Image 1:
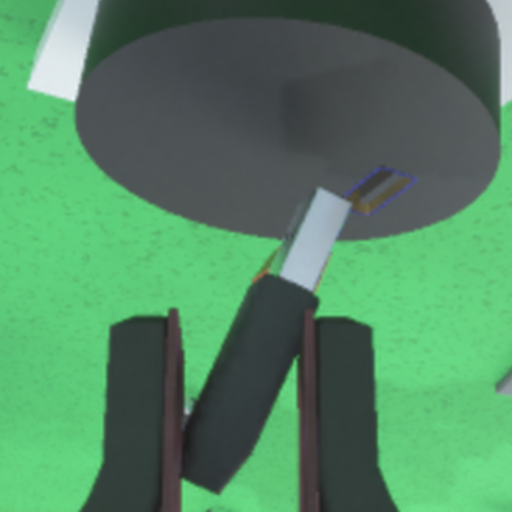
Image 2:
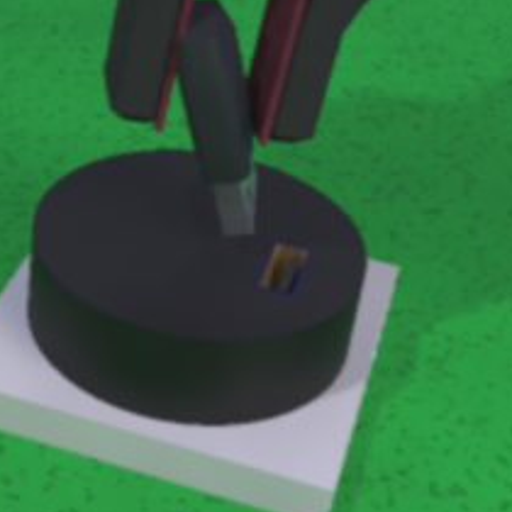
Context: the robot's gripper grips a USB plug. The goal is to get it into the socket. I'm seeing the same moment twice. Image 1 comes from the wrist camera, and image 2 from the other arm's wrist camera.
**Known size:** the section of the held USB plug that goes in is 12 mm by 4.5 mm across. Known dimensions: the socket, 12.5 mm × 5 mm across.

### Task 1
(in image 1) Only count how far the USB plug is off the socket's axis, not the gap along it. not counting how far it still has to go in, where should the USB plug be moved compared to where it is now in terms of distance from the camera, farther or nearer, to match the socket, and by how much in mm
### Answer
farther, 7.5 mm
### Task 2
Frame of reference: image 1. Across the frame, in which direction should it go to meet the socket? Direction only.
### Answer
right
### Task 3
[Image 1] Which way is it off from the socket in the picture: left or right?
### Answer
Left
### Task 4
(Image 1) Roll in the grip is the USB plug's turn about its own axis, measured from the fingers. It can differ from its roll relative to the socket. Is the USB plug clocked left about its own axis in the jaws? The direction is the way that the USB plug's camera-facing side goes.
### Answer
no
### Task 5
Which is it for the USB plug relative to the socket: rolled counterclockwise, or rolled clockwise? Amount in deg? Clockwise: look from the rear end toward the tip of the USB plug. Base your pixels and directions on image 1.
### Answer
counterclockwise, 11°
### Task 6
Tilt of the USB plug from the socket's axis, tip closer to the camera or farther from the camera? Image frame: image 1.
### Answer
closer
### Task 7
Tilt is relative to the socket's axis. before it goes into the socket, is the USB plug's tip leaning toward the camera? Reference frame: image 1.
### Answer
yes
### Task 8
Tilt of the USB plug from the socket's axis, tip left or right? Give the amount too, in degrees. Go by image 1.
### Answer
right, 19°
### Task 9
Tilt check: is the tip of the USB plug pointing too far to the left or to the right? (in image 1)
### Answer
right
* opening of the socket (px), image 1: [374, 192]
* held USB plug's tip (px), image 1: [324, 203]
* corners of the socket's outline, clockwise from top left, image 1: [335, 204], [381, 167], [415, 179], [367, 215]
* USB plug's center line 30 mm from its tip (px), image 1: [222, 427]
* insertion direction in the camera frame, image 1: [0.12, -0.95, 0.27]
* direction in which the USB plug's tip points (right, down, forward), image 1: [0.41, -0.91, 0.05]
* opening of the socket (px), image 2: [284, 268]
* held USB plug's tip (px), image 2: [240, 207]
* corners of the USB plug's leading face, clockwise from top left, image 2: [228, 180], [257, 178], [252, 235], [223, 236]
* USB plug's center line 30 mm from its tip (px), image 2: [208, 60]
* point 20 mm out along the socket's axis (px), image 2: [304, 156]
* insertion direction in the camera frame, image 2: [-0.08, 0.84, 0.53]
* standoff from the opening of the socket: 6.3 mm
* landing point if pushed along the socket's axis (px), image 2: [235, 240]
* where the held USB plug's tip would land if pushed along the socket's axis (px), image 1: [328, 159]
